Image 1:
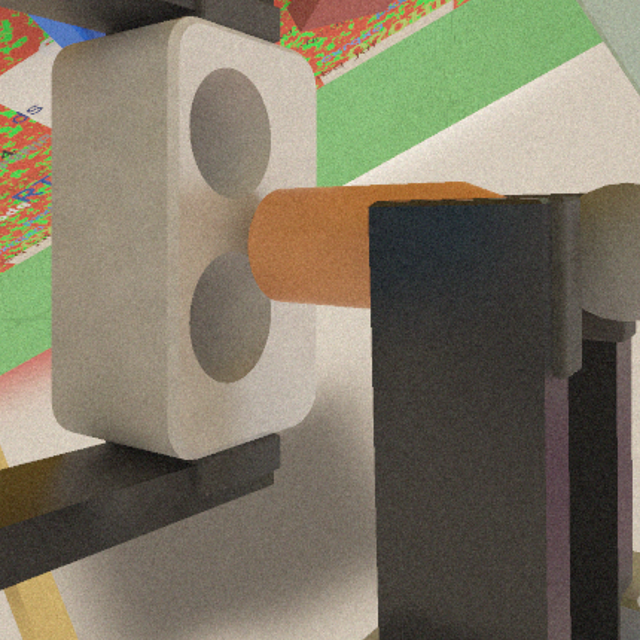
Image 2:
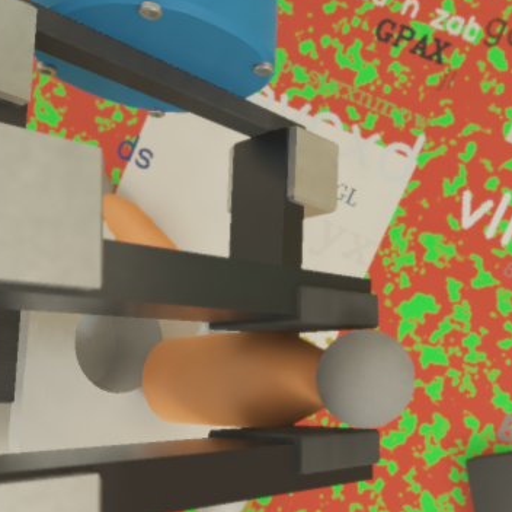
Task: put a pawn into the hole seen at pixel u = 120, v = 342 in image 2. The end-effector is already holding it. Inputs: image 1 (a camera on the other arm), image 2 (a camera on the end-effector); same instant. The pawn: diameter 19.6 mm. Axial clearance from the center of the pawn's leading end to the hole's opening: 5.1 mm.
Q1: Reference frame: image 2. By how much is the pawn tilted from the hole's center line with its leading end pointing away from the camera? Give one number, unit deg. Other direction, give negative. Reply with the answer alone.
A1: 0
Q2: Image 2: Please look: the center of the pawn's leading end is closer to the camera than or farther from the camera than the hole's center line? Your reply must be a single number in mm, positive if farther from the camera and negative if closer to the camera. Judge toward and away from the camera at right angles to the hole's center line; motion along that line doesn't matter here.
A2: +11.8
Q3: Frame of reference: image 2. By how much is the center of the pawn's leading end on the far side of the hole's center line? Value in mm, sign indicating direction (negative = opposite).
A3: +11.8
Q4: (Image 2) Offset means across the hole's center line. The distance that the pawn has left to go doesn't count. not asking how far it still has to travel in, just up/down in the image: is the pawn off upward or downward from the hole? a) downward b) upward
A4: a
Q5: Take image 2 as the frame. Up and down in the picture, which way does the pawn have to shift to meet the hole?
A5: Up
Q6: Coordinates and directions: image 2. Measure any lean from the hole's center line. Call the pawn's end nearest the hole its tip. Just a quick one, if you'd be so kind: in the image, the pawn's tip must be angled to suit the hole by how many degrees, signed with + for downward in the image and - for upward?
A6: -2°
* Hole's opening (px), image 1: [232, 317]
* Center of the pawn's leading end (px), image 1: [282, 245]
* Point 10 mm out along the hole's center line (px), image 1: [281, 321]
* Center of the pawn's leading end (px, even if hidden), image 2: [177, 379]
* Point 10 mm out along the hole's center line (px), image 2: [148, 342]
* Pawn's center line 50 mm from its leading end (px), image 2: [346, 378]
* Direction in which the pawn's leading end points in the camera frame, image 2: [-0.75, 0.04, 0.66]
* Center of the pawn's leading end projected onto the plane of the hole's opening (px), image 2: [163, 379]
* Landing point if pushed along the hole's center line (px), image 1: [258, 244]
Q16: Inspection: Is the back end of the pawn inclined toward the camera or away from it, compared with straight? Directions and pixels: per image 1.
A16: The back end is inclined 2° toward the camera.
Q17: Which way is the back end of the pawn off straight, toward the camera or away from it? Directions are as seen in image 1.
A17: Toward the camera, by 2°.
